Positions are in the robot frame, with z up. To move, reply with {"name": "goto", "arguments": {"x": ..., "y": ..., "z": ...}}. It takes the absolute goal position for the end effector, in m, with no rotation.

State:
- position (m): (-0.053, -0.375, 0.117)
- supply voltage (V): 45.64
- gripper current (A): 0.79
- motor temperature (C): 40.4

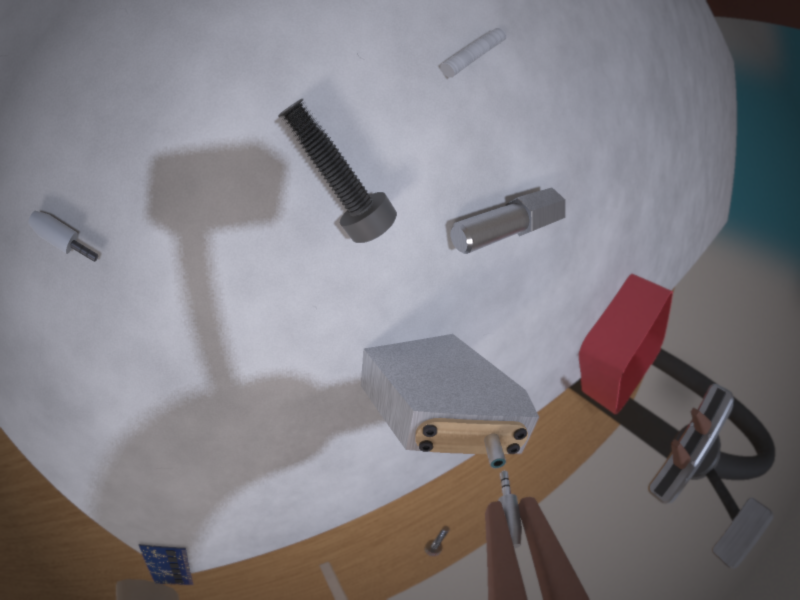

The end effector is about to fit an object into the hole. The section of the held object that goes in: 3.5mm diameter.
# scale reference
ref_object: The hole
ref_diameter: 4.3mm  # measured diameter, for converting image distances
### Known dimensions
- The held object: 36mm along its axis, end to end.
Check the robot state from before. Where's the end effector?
(-0.053, -0.375, 0.117)
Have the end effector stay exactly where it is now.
{"name": "goto", "arguments": {"x": -0.053, "y": -0.375, "z": 0.117}}
